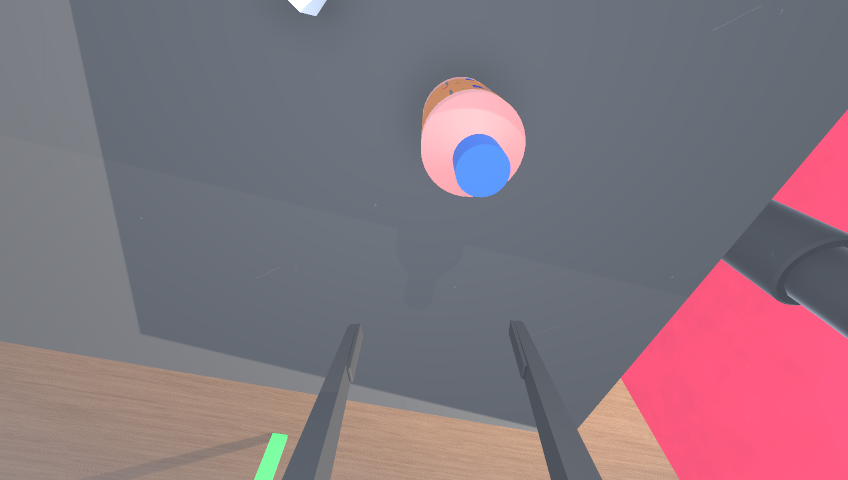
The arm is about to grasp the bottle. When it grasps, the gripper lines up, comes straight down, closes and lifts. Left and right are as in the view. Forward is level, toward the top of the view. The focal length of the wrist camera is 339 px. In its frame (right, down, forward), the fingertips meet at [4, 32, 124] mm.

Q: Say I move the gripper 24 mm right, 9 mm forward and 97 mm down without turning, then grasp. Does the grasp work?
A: No.

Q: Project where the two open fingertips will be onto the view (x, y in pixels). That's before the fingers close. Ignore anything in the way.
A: [426, 201] and [516, 199]

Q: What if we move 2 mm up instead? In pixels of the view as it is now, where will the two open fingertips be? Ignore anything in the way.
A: [360, 334] and [510, 331]

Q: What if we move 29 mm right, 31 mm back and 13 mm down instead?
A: [438, 359] and [560, 357]

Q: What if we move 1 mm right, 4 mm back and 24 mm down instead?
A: [375, 297] and [499, 294]

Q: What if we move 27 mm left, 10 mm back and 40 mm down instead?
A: [321, 284] and [432, 281]

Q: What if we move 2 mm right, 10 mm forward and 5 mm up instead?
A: [361, 318] and [520, 314]

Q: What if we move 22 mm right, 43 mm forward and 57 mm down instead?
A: [422, 168] and [543, 164]

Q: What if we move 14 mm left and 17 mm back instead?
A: [331, 361] and [468, 359]

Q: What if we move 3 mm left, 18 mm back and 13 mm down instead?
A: [363, 338] and [490, 336]
